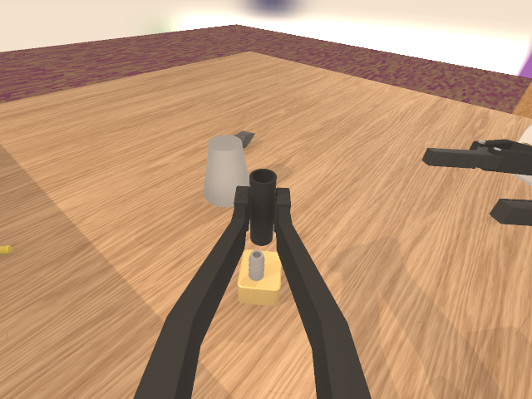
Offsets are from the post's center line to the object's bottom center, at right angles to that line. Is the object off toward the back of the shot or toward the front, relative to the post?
Toward the front
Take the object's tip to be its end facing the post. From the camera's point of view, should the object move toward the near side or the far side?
Toward the far side.
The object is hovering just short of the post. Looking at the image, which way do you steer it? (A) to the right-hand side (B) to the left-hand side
B
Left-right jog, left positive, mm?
2.9 mm
